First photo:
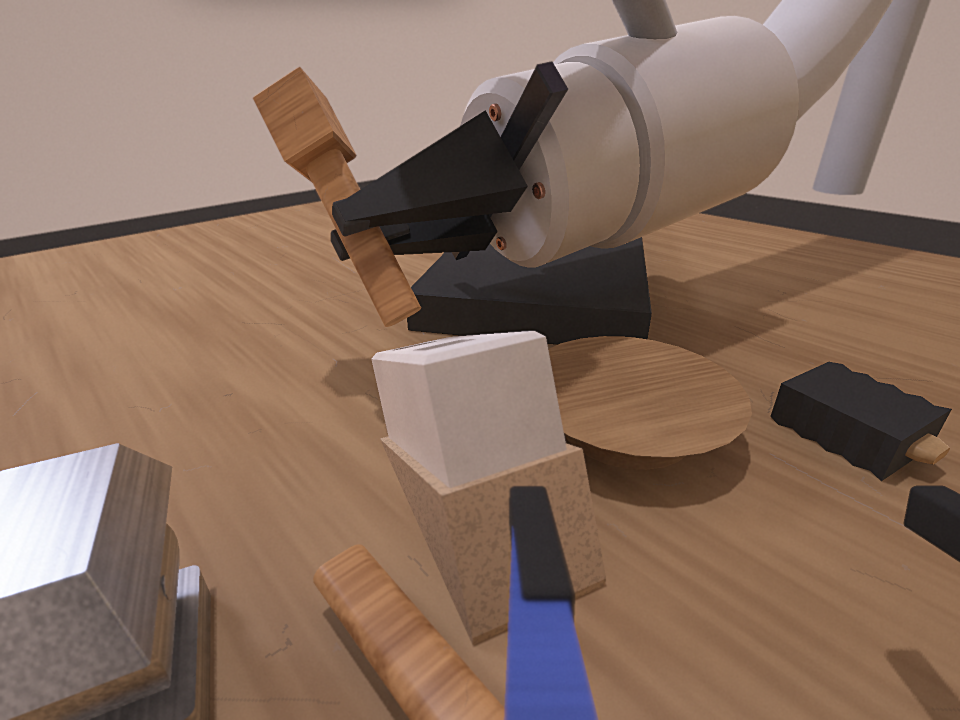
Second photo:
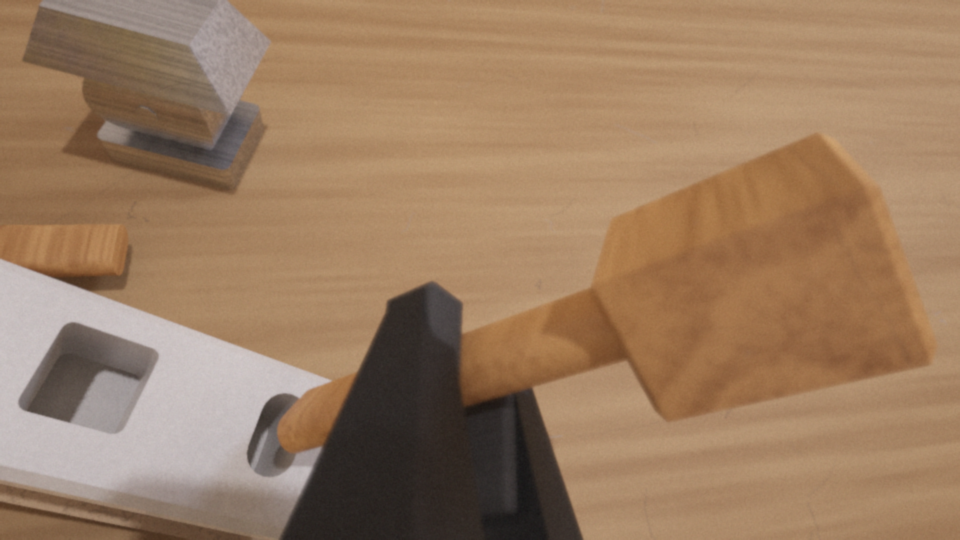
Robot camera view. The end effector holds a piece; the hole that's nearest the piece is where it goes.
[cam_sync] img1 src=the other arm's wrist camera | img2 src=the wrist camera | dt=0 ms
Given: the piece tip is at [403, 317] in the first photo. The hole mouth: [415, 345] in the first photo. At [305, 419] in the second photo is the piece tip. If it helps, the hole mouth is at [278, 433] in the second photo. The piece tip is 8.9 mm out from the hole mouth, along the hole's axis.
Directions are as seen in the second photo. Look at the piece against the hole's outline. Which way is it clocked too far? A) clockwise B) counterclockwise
A

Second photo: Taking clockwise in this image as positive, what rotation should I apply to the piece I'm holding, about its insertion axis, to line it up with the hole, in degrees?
-28°

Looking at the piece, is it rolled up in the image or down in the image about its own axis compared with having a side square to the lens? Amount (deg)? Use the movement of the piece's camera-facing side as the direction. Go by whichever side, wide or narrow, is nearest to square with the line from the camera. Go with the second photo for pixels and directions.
Down, 27°

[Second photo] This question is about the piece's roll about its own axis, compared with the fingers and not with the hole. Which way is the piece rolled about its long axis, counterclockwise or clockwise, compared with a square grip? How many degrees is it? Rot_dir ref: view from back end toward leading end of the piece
Clockwise, 30°

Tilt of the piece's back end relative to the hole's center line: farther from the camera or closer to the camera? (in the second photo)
Farther

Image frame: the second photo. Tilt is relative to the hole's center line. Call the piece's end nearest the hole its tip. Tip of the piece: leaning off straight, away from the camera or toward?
Toward

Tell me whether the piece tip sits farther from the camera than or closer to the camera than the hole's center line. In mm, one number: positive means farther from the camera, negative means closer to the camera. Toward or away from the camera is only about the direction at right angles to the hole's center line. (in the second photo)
1.7

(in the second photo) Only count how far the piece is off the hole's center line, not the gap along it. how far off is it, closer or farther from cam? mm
farther, 1.7 mm

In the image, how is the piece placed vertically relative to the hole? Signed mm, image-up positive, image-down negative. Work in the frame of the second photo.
+0.9 mm
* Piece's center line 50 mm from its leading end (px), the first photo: [330, 173]
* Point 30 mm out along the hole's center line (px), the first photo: [393, 244]
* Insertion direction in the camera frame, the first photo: [0.20, 0.98, 0.10]
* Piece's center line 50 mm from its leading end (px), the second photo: [592, 326]
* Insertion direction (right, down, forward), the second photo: [-0.59, 0.32, 0.74]
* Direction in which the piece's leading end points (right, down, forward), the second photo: [-0.81, 0.34, 0.48]
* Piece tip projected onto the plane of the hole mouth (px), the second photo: [286, 425]
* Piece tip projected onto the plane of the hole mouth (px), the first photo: [409, 346]
